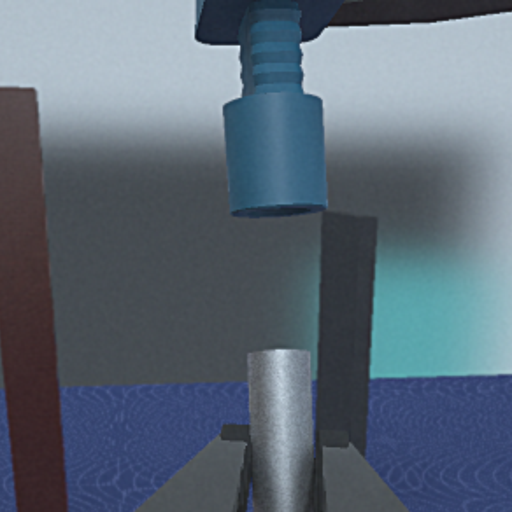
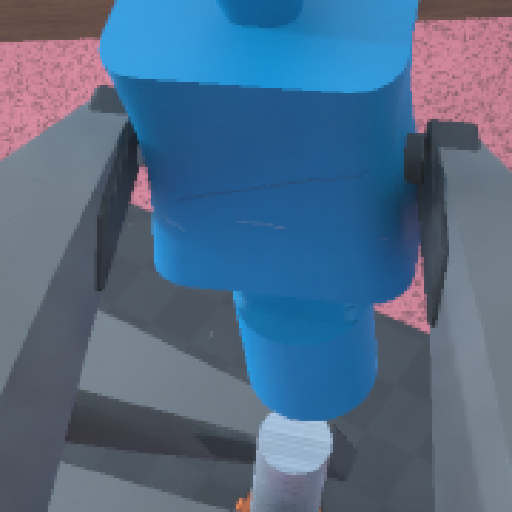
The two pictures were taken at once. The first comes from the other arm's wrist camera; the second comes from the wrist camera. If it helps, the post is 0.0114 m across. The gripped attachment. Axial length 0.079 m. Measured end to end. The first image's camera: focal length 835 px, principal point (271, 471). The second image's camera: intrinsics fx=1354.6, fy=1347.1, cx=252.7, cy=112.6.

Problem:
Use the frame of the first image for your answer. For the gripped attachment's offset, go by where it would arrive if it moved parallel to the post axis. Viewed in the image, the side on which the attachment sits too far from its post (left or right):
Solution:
Right
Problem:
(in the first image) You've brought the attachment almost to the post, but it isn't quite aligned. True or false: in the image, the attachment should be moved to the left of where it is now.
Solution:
True
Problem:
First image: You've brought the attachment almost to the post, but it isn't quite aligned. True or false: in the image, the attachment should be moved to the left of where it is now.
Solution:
True
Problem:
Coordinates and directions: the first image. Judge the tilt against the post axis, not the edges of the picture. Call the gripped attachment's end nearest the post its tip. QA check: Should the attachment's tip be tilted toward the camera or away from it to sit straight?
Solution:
The tip should be tilted 10° toward the camera.
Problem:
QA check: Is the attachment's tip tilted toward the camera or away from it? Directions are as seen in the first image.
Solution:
The tip is tilted 10° away from the camera.
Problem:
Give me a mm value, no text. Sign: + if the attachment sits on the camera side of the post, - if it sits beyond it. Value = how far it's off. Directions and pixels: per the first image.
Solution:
-1.1
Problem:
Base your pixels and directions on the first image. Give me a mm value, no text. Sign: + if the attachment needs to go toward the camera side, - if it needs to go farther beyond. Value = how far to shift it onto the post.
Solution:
1.1
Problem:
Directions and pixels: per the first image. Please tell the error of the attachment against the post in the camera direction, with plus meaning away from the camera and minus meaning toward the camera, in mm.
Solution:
+1.1 mm
